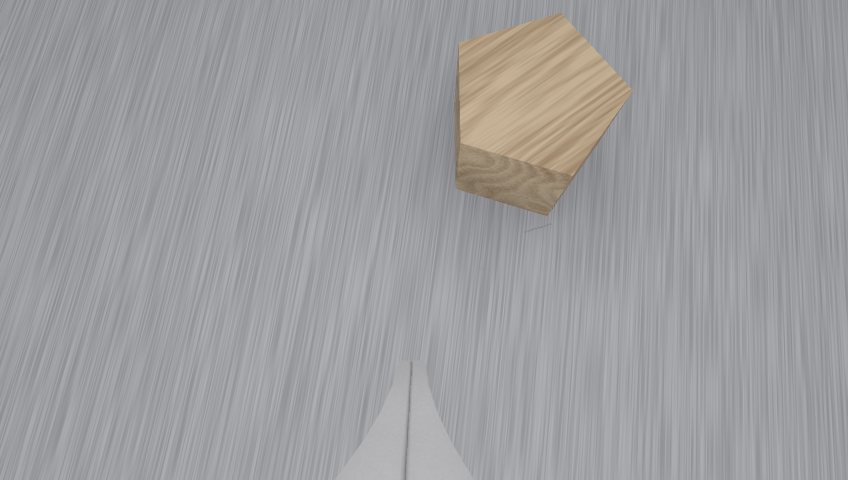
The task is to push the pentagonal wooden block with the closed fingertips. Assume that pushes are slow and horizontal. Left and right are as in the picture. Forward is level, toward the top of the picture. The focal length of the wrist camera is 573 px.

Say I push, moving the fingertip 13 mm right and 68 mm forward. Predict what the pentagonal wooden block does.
It slides, and turns clockwise by about 15° (seen from above).

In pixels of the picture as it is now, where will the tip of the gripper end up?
(454, 139)

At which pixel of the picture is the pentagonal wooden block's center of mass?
(526, 120)
